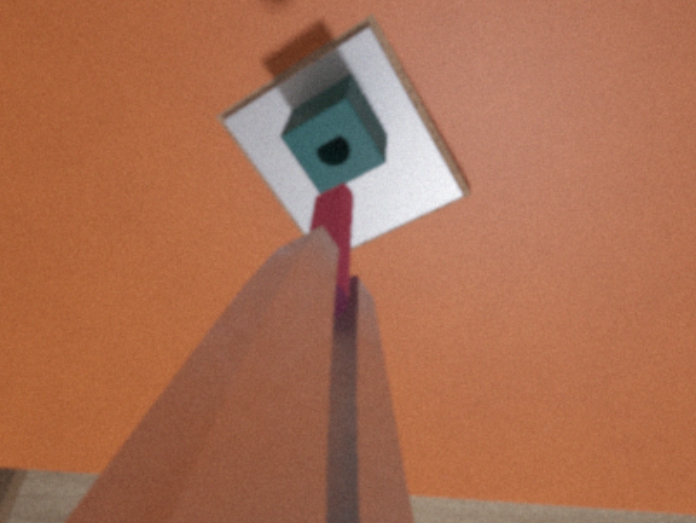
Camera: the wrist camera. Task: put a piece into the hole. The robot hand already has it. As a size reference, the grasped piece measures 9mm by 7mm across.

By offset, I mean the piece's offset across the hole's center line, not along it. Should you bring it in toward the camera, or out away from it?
Out away from it

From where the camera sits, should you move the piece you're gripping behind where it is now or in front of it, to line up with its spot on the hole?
Behind

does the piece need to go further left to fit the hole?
yes

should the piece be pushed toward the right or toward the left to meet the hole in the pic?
toward the left

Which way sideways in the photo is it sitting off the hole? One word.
right
